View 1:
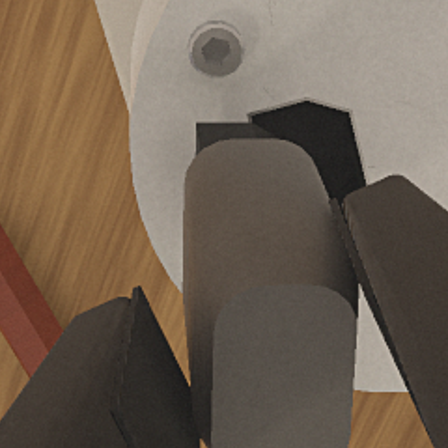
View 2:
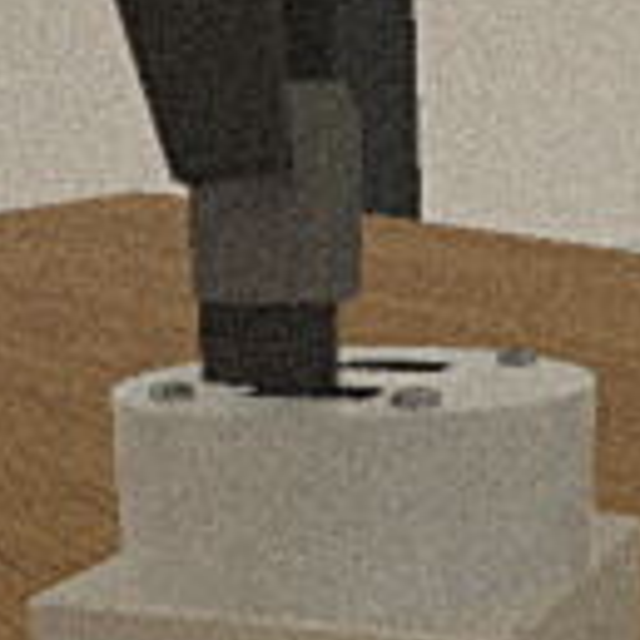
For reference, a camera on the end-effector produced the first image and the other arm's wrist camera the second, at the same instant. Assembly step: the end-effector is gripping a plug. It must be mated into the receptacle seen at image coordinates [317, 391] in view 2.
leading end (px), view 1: (239, 193)
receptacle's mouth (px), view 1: (315, 174)
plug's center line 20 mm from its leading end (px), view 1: (257, 269)
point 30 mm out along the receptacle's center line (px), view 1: (362, 289)
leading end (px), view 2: (278, 382)
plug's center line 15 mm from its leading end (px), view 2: (275, 276)
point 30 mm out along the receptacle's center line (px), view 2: (313, 187)
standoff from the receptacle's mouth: 2.8 mm
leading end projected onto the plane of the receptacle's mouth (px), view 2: (278, 402)
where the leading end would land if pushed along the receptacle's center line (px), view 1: (237, 184)
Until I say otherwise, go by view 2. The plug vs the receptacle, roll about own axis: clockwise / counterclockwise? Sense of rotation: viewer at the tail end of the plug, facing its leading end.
clockwise
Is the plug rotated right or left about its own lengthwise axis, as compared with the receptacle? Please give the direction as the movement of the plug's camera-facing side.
left
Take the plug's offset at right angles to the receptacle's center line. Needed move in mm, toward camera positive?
-8.3 mm
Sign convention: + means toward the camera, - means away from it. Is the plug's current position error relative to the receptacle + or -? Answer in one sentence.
The error is +.
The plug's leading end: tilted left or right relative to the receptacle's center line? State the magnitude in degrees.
0 degrees
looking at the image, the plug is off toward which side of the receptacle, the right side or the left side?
the left side
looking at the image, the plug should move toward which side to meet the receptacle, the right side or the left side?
the right side
